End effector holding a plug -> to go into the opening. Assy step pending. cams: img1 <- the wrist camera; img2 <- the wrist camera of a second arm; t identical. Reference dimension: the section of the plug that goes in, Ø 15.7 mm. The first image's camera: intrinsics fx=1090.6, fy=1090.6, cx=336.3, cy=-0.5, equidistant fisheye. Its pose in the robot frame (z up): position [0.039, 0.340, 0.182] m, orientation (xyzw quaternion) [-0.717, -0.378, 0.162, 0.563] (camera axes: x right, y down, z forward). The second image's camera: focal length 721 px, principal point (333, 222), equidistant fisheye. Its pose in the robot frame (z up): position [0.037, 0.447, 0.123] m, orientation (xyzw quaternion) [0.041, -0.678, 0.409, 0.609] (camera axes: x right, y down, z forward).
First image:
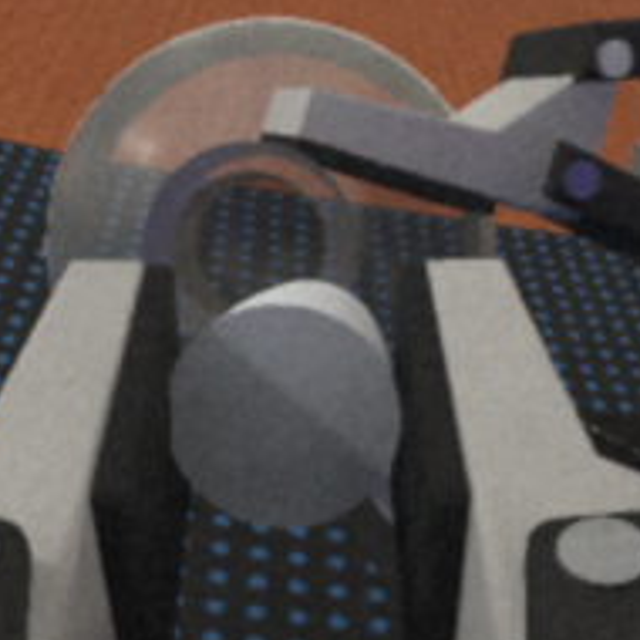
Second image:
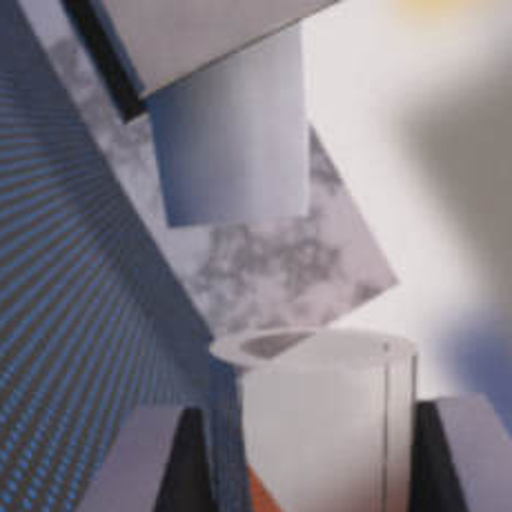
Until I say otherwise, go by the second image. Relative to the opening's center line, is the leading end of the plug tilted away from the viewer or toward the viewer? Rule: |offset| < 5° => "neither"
neither
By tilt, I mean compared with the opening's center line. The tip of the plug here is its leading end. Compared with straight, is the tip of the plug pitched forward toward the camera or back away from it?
The tip is pitched forward toward the camera.
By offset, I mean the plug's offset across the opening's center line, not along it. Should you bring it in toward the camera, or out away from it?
Out away from it
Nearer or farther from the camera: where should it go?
farther
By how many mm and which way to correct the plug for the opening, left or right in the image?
8 mm right
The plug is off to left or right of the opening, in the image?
Left
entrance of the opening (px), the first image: (250, 248)
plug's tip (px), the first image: (308, 353)
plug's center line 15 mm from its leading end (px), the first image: (293, 389)
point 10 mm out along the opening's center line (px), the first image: (244, 250)
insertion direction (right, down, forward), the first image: [-0.02, 0.21, 0.98]
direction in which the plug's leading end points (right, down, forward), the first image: [0.05, 0.13, 0.99]
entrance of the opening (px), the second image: (313, 346)
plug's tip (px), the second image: (238, 222)
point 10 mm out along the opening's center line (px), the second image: (313, 255)
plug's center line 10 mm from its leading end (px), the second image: (229, 120)
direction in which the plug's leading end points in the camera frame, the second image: [0.10, 1.00, -0.01]
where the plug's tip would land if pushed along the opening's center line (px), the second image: (239, 364)
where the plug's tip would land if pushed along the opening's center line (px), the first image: (308, 338)
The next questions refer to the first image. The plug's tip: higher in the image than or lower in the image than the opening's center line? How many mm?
lower, 10 mm
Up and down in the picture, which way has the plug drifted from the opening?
Down
